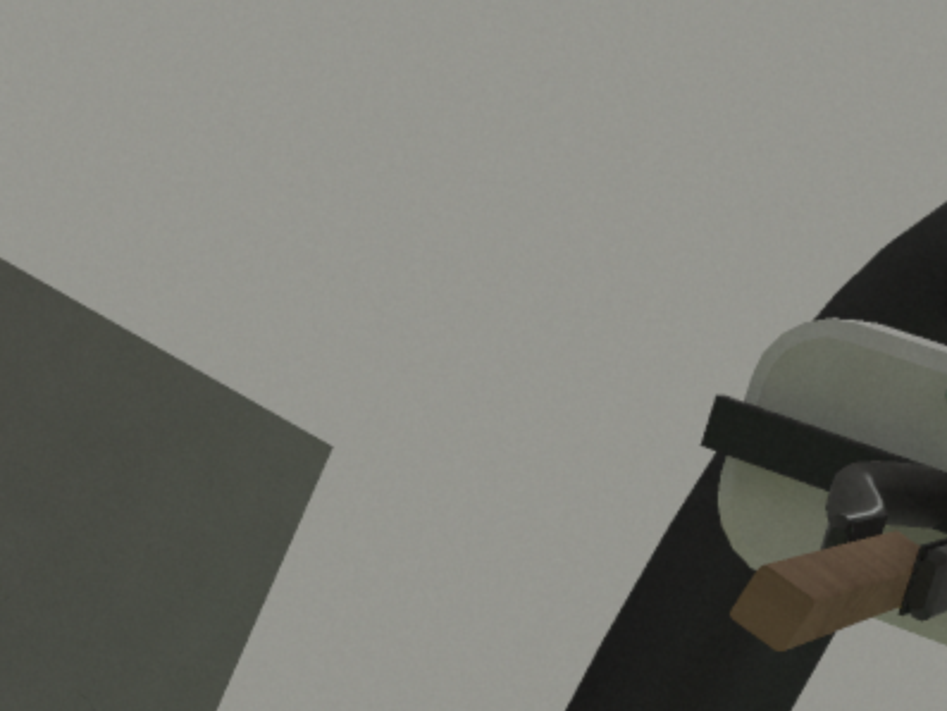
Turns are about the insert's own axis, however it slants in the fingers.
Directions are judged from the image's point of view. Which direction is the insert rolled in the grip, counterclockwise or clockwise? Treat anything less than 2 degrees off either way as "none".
Clockwise
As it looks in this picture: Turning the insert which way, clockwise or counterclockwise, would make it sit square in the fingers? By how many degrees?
15 degrees counterclockwise
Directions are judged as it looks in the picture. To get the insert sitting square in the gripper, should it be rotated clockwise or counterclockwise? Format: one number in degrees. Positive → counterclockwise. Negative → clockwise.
15
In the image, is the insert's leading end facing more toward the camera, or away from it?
Toward
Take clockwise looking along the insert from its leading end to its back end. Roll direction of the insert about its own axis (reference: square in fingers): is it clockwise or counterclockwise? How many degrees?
15 degrees clockwise
